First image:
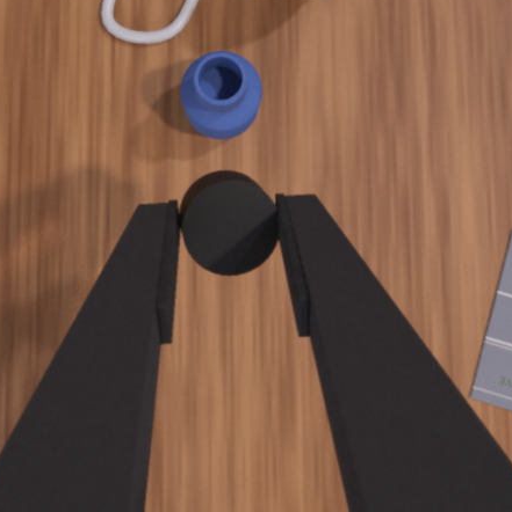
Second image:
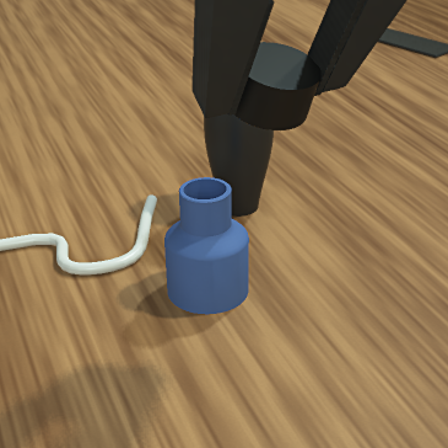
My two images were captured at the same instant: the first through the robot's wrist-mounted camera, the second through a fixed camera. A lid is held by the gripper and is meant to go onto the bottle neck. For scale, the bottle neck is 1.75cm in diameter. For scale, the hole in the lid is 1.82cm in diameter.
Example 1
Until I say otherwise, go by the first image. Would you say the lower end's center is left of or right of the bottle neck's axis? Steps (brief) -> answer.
Lower end at [224, 214], bottle neck at [220, 78]
Gap along the axis ≈ 45.7 mm
Pushed straight on, it lands at [225, 214]
Its miss has a component of 4.2 px right
Scale that way ≈ 3.13 px/mm
Offset = 4.2 / 3.13 = 1.3 mm
Final answer: right
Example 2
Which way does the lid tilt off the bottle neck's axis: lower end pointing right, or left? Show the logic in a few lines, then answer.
Lower end at [224, 214]
10 mm back along its center line: [230, 225]
If it were straight, that would be at [224, 214]
The difference has a component of 6.2 px right
At about 4.51 px/mm, that's 6.2 / 4.51 = 1.4 mm
Its rear end leans asin(1.4 / 10) = 8° that way, so its lower end points left
Final answer: left
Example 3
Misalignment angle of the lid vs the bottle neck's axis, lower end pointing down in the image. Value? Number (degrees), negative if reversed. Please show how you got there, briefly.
Lower end at [224, 214]
10 mm back along its center line: [230, 225]
If it were straight, that would be at [224, 214]
The difference has a component of 11.5 px down in the image
At about 4.51 px/mm, that's 11.5 / 4.51 = 2.5 mm
Its rear end leans asin(2.5 / 10) = 14° that way, so its lower end points up in the image
Final answer: -14
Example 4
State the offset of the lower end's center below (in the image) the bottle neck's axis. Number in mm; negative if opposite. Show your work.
Lower end at [224, 214], bottle neck at [220, 78]
Gap along the axis ≈ 45.7 mm
Pushed straight on, it lands at [225, 214]
Its miss has a component of 135.7 px down in the image
Scale that way ≈ 3.1 px/mm
Offset = 135.7 / 3.1 = 43.8 mm
Final answer: 43.8
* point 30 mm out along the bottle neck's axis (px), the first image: [219, 53]
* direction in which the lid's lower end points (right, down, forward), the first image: [-0.10, -0.17, 0.98]
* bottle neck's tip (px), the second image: [204, 189]
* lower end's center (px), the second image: [266, 106]
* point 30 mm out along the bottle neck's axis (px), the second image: [202, 104]
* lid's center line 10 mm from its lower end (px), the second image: [276, 73]
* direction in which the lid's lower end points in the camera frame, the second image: [-0.12, 0.70, 0.70]
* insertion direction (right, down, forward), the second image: [0.08, 0.83, 0.55]
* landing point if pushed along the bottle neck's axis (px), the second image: [263, 253]
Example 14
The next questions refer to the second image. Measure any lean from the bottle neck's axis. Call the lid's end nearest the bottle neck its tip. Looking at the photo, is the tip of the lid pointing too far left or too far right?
It's pointing too far left.
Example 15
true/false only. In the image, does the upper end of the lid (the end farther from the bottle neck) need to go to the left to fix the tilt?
true
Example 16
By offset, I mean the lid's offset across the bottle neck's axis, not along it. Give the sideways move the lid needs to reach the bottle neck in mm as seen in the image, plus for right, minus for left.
-18.0 mm
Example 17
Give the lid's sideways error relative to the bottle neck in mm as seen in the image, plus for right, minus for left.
+18.0 mm
